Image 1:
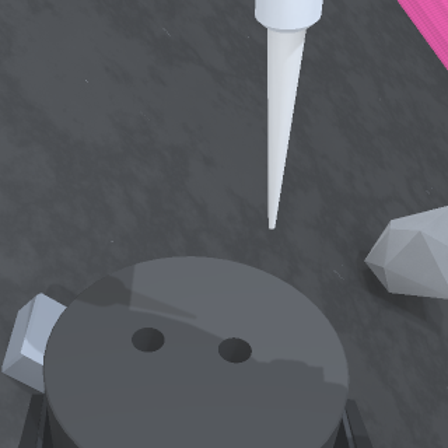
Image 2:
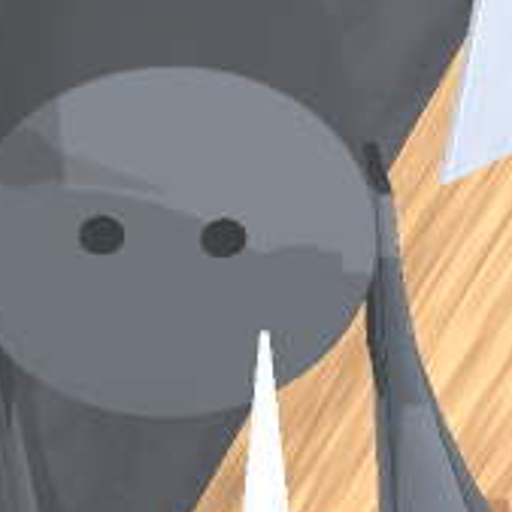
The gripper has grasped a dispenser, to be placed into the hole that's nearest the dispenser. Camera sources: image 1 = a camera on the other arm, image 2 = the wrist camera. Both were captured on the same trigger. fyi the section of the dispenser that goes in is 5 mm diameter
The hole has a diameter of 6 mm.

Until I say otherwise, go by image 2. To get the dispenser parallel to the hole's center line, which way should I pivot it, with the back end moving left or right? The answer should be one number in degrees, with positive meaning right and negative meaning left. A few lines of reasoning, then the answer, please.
Tip at (264, 334)
20 mm back along its center line: (265, 444)
If it were straight, that would be at (275, 444)
The difference has a component of 10.1 px left
At about 9.4 px/mm, that's 10.1 / 9.4 = 1.1 mm
Its back end leans asin(1.1 / 20) = 3° that way, so its tip points right
=> 3

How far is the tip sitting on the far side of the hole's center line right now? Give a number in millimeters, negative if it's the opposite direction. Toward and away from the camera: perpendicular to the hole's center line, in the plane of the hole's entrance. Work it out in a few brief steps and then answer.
Image 2: tip at (264, 334), hole at (223, 238)
Image 1: tip at (271, 226), hole at (234, 350)
Let g be the gap along the axis, d the offset away from image 2's camera, and s the offset to the right in image 2
s ≈ 3.9 mm
In image 2 it looks 11.4 mm out along the axis: 0.54 g + 0.84 d - 0.01 s = 11.4
In image 1 it looks 20.0 mm out along the axis: 0.66 g - 0.75 d + 0.12 s = 20.0
Solving: g = 26.0 mm, d = -3.1 mm
=> -3.1

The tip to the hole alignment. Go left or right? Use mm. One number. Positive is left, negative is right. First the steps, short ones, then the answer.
Tip at (264, 334), hole at (223, 238)
Gap along the axis ≈ 26.2 mm
Pushed straight in, it lands at (252, 213)
Its miss has a component of 30.9 px right
Scale that way ≈ 7.86 px/mm
Offset = 30.9 / 7.86 = 3.9 mm
=> 3.9

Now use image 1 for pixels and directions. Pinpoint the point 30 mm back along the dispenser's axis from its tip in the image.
(284, 52)

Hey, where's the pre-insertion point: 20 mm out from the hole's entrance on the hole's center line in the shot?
(244, 269)

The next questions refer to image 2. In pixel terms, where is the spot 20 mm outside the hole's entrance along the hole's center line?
(230, 329)

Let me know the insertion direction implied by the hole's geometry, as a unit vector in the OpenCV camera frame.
[0.03, -0.66, 0.75]

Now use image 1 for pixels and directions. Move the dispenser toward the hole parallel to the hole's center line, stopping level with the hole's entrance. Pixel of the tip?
(255, 336)
